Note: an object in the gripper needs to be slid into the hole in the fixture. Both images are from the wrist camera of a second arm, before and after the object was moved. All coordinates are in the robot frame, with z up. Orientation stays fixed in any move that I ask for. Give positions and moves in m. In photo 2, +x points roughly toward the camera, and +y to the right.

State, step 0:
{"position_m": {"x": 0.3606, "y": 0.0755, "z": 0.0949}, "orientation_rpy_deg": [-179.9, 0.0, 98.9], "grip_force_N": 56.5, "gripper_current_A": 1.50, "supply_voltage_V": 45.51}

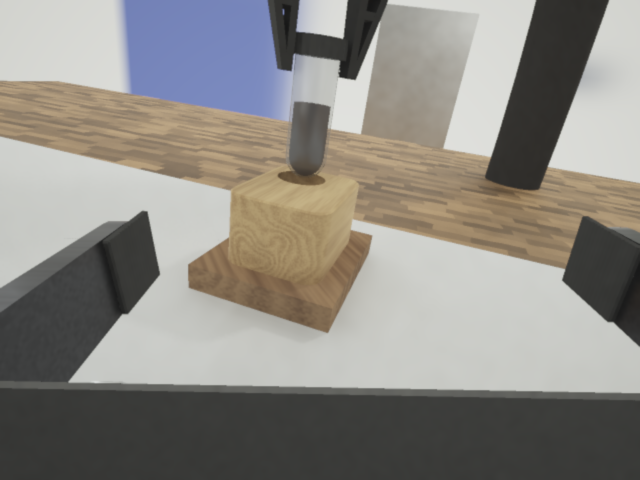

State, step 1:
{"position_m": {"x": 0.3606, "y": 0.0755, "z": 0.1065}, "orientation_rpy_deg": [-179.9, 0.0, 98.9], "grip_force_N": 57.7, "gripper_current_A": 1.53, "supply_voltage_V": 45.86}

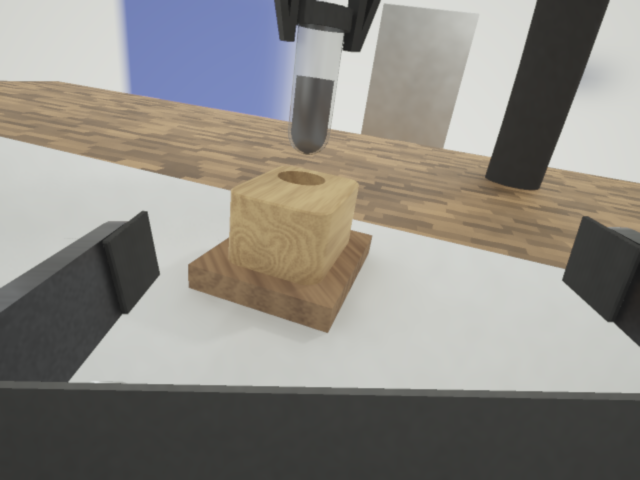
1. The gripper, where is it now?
{"x": 0.3606, "y": 0.0755, "z": 0.1065}
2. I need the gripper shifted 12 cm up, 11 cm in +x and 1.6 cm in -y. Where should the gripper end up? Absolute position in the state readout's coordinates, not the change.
{"x": 0.4706, "y": 0.0595, "z": 0.2265}
